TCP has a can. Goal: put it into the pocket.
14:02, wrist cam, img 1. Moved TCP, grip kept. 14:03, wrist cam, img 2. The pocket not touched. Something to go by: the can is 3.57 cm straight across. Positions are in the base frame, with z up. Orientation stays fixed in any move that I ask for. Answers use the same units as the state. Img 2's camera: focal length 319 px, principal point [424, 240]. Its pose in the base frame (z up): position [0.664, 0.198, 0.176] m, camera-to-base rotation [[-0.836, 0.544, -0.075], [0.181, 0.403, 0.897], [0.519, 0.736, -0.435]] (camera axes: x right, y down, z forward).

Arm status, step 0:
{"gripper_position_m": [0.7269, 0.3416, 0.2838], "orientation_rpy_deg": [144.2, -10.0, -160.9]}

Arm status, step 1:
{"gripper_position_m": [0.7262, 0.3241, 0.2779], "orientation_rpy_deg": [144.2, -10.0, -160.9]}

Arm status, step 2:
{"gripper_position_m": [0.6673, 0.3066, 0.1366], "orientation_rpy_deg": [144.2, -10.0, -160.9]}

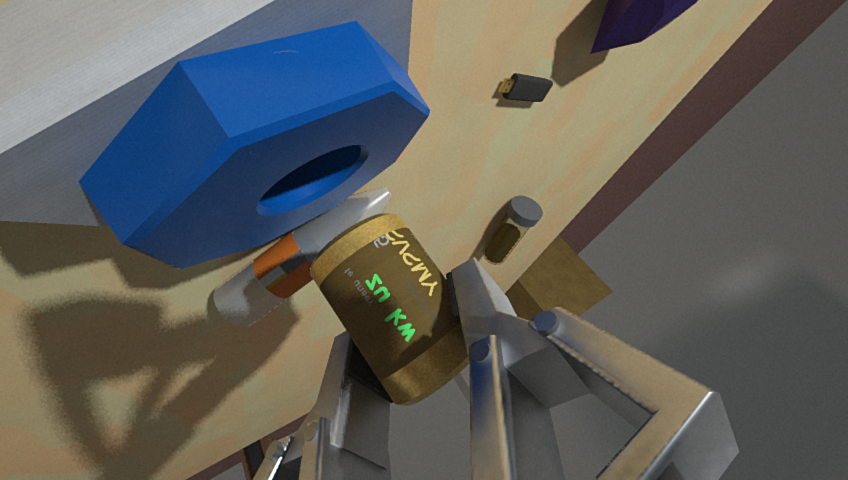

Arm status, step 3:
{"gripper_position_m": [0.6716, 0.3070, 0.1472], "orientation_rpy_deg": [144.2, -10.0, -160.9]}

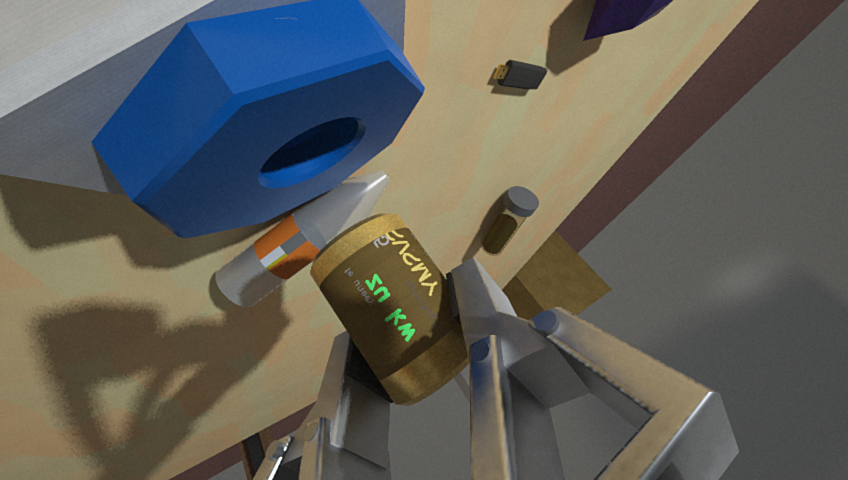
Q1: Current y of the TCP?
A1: 0.3070 m
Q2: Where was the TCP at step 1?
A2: [0.7262, 0.3241, 0.2779]
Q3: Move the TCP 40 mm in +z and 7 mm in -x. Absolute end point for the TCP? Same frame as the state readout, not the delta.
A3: [0.6646, 0.3070, 0.1872]
